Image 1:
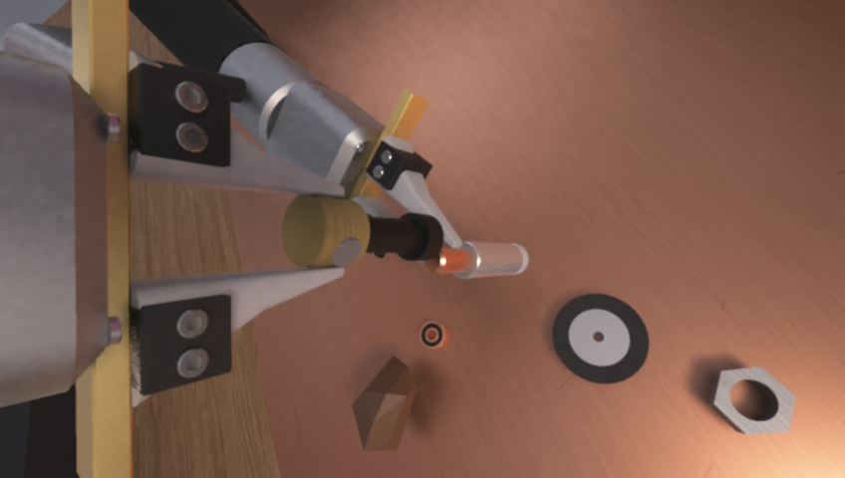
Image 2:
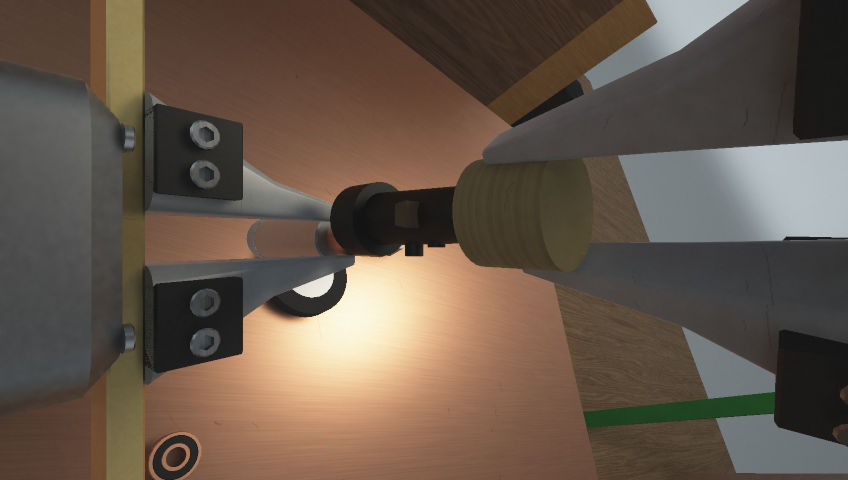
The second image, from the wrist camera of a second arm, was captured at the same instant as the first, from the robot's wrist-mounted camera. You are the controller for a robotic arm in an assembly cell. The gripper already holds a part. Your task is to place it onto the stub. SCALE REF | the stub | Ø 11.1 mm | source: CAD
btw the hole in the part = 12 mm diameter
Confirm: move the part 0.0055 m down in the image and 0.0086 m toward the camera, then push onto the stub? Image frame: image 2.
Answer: Not yet. That move goes the wrong way. Move the part 0.0055 m down in the image and 0.0086 m away from the camera. Then guide it straight on.
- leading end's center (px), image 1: (425, 237)
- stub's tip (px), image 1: (432, 260)
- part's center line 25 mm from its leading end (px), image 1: (384, 235)
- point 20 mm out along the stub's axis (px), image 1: (400, 260)
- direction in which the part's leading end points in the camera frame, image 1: [0.62, 0.03, 0.79]
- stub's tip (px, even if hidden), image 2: (383, 238)
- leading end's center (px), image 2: (359, 220)
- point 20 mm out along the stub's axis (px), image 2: (432, 238)
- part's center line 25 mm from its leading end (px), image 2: (423, 216)
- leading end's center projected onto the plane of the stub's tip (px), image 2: (359, 220)
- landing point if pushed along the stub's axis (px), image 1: (425, 237)
